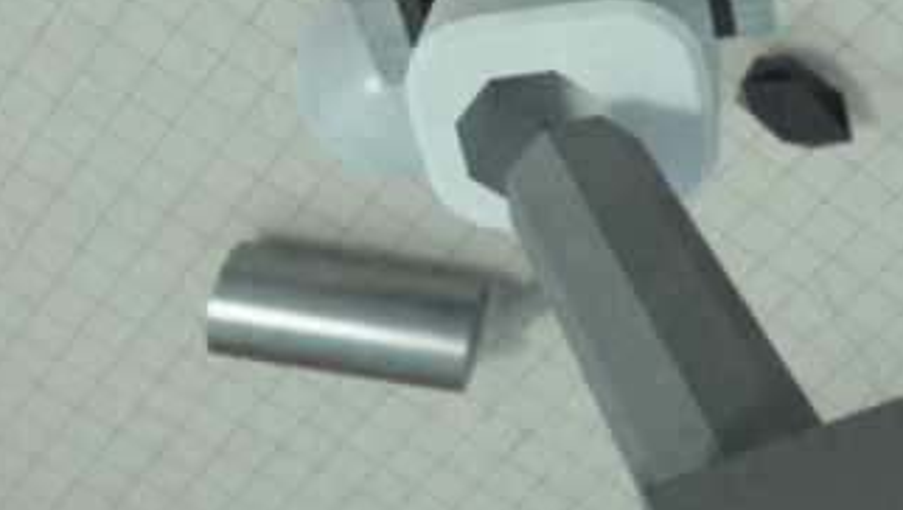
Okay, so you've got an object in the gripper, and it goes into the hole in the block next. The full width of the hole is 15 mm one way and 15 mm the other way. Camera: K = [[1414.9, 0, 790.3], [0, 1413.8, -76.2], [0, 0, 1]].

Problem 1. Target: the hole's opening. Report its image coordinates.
[538, 140]
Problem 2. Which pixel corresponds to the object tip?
[574, 176]
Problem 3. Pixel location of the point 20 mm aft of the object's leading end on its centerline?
[650, 314]
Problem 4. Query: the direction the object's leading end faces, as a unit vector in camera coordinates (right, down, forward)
[-0.44, -0.43, 0.79]
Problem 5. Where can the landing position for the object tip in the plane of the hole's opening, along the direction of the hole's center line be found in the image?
[579, 148]
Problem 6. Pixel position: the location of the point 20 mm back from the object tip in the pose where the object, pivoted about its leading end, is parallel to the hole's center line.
[548, 316]
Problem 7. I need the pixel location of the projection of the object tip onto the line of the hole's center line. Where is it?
[531, 169]
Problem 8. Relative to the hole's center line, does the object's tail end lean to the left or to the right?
Right
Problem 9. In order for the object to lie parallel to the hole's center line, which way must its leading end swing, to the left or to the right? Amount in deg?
24.2° right
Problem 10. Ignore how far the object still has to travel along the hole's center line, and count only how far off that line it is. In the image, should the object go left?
Yes
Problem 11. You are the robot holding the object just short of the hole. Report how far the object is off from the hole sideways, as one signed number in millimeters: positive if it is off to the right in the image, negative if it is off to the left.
+4.0 mm
